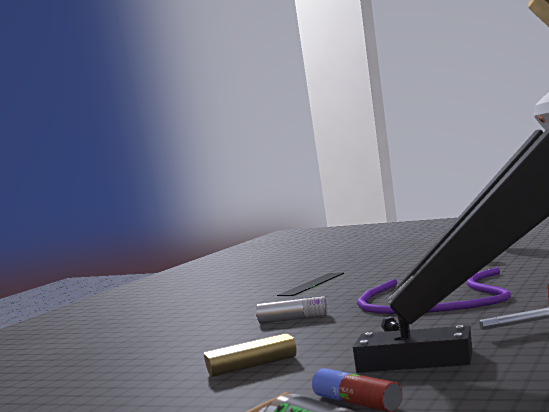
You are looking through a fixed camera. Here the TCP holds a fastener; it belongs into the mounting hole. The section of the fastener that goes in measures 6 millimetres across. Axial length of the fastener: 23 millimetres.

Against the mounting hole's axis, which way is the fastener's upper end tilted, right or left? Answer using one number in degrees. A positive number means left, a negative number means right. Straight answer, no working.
+1.4

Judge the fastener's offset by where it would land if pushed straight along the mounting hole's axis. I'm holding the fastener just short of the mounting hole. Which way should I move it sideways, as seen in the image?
Left.

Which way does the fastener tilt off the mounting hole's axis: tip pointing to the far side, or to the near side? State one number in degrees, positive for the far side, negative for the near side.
+2.0

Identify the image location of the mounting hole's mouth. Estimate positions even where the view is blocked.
(400, 338)

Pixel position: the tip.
(405, 337)

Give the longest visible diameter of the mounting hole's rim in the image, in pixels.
13 px

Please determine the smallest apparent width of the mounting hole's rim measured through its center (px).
3 px

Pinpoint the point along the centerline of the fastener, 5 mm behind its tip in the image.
(404, 329)

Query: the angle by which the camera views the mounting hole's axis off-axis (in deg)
74.4°

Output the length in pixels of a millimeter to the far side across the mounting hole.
0.5

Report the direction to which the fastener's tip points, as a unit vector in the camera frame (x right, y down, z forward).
[0.13, 0.94, 0.33]

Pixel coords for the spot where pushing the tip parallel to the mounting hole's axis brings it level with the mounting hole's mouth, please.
(405, 338)

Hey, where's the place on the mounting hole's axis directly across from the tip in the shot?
(400, 338)
